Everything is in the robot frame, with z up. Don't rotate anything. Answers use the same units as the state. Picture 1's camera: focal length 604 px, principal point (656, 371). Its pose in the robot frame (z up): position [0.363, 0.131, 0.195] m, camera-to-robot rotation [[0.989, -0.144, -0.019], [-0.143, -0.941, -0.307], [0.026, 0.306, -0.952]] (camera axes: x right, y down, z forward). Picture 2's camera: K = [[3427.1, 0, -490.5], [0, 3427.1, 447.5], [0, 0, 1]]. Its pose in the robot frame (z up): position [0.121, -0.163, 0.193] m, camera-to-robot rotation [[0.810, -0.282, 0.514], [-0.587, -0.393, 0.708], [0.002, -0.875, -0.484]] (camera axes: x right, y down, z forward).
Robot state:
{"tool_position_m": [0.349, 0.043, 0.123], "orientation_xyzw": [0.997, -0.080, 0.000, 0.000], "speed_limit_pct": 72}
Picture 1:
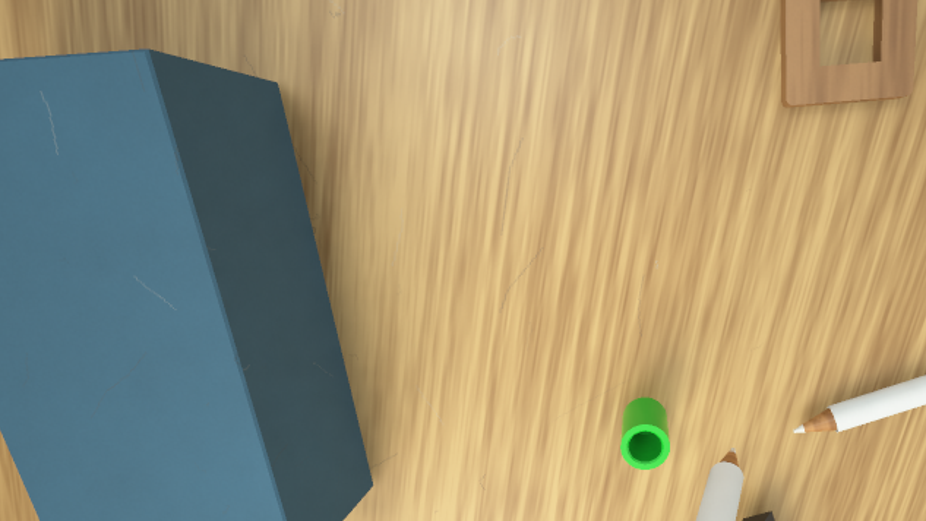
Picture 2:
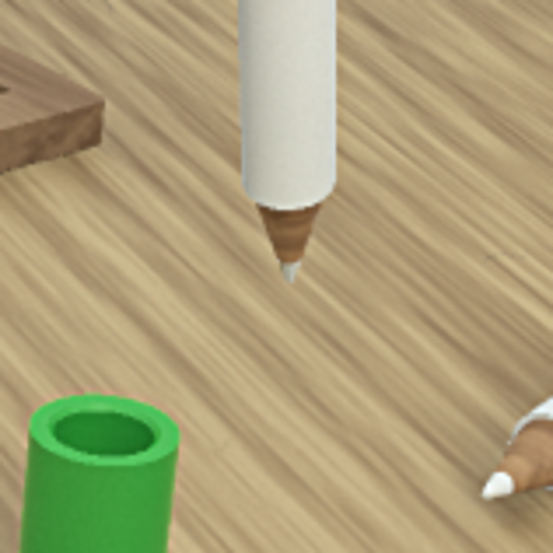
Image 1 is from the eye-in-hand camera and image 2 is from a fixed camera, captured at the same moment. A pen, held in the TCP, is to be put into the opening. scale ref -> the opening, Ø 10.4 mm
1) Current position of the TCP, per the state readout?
[0.349, 0.043, 0.123]
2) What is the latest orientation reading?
[0.997, -0.080, 0.000, 0.000]
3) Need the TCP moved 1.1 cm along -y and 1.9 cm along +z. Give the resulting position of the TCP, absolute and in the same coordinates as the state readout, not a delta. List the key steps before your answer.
Now at [0.349, 0.043, 0.123]
Move by [0.000, -0.011, 0.019]
x: 0.349 + 0.000 = 0.349
y: 0.043 - 0.011 = 0.032
z: 0.123 + 0.019 = 0.142
Answer: [0.349, 0.032, 0.142]
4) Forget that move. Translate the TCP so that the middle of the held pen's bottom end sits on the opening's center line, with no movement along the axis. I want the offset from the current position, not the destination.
[-0.026, 0.000, 0.000]
